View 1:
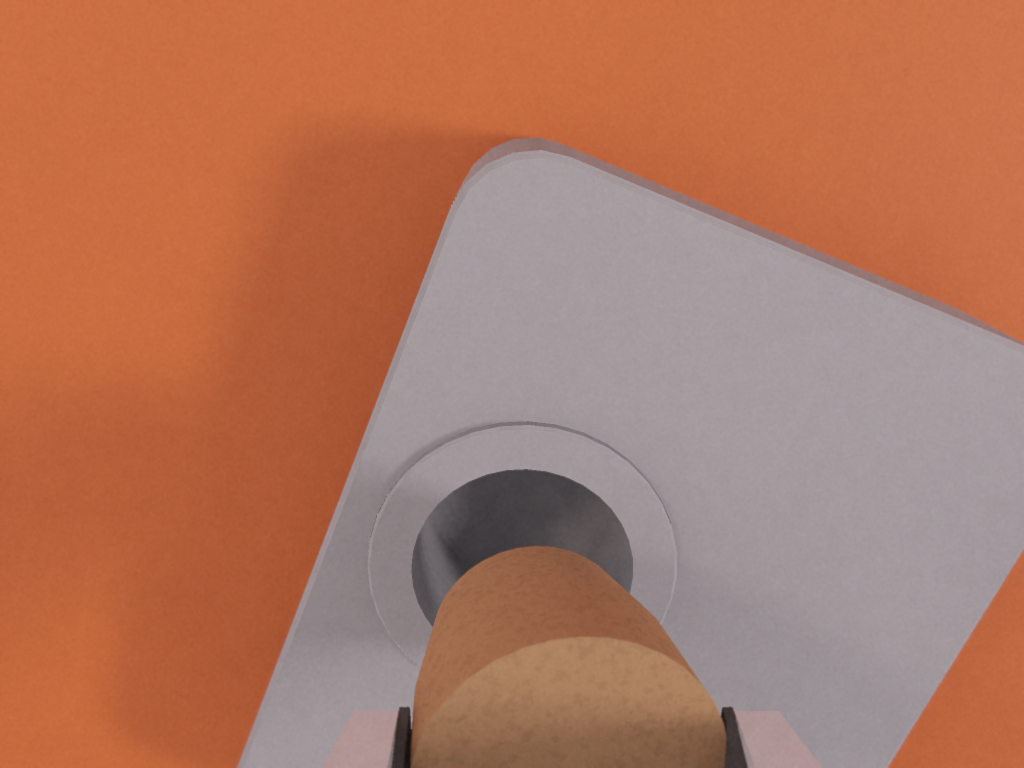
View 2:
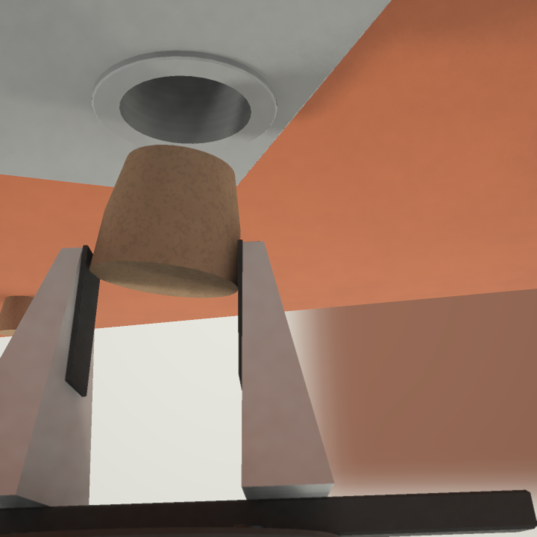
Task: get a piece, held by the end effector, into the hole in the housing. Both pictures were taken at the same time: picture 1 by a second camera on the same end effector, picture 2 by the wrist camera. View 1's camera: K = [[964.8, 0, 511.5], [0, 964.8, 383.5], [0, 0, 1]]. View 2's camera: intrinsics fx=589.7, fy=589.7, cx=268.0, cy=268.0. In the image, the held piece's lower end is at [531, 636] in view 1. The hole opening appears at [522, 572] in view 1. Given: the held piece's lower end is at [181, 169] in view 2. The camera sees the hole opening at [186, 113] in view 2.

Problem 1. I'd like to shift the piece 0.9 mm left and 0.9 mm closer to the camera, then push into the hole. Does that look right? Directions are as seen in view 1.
No. Swing the piece's tail end 8 degrees left, pivoting on its leading end. Then make that move, and guide it straight in.
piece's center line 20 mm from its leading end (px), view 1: [561, 743]
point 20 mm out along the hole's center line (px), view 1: [524, 657]
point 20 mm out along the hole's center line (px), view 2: [186, 194]
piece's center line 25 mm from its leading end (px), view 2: [165, 279]
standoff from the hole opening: 14.3 mm
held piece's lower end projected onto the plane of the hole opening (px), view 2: [181, 111]
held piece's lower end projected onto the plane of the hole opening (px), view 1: [529, 577]
